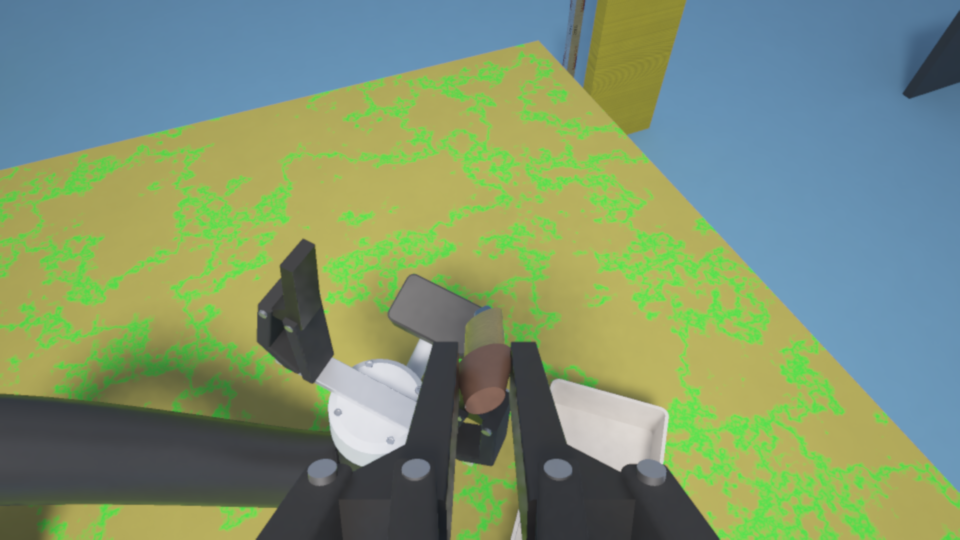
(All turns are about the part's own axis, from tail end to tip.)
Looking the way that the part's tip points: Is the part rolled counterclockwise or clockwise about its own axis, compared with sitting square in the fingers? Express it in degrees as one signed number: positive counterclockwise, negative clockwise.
31
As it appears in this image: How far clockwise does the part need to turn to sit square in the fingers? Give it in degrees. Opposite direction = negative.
31
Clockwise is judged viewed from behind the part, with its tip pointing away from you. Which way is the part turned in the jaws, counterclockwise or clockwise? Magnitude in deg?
31° counterclockwise
